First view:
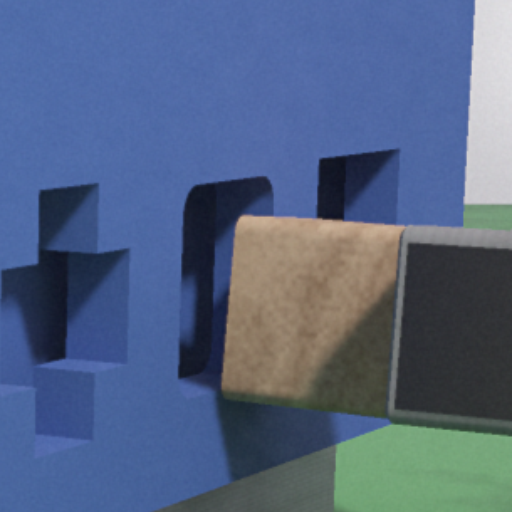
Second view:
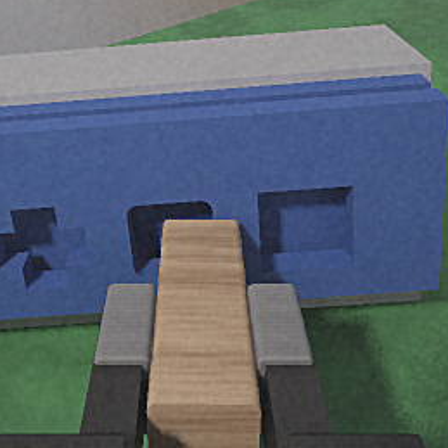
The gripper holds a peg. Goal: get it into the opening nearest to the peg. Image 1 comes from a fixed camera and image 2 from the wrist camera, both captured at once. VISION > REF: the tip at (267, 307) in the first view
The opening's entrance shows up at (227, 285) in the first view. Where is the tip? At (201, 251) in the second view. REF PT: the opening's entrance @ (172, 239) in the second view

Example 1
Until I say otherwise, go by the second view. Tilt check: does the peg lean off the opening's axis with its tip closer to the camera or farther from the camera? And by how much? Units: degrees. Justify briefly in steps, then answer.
If it were straight, the peg would be seen about 39° from end-on
It's seen about 40° from end-on
Its rear end leans 40 - 39 = 1° farther from the camera, so its tip points closer to the camera
So: closer, 1 degree
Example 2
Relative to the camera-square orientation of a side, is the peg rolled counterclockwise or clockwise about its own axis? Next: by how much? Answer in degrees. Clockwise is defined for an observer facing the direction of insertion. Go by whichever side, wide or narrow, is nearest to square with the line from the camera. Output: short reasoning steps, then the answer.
Across its tip, its midline runs from (163, 250) to (238, 251)
Square to the camera, that would run from (163, 251) to (238, 250)
So it's rolled about 1° clockwise
So: clockwise, 1 degree
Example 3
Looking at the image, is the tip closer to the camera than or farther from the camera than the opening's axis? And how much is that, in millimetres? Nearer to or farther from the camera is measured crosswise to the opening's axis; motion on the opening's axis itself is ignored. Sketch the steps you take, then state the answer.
The second view: tip at (201, 251), opening at (172, 239)
The first view: tip at (267, 307), opening at (227, 285)
Let g be the gap along the axis, d the offset away from the second view's camera, and s the offset to the right in the second view
s ≈ 7.0 mm
In the second view it looks 2.3 mm out along the axis: 0.61 g + 0.79 d - 0.03 s = 2.3
In the first view it looks 4.2 mm out along the axis: 0.9 g + 0.01 d + 0.43 s = 4.2
Solving: g = 1.3 mm, d = 2.2 mm
So: farther, 2.2 mm
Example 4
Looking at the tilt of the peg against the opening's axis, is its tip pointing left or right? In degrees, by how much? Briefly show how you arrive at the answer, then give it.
Tip at (201, 251)
30 mm back along its center line: (202, 359)
If it were straight, that would be at (204, 357)
The difference has a component of 1.7 px left
At about 5.27 px/mm, that's 1.7 / 5.27 = 0.3 mm
Its rear end leans asin(0.3 / 30) = 1° that way, so its tip points right
So: right, 1 degree
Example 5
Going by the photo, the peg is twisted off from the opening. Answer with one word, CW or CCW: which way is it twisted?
CW
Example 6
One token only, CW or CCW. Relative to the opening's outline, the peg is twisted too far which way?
CW
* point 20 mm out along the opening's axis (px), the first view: (418, 300)
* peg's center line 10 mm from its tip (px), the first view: (359, 316)
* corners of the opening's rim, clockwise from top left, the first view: (183, 186), (274, 174), (267, 376), (177, 402)
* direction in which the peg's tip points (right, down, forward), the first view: [-0.85, -0.15, 0.50]
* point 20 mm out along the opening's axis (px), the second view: (169, 302)
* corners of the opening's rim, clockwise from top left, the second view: (125, 206), (211, 200), (217, 271), (135, 277)
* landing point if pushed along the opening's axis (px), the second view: (201, 247)
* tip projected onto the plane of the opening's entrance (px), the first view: (255, 306)
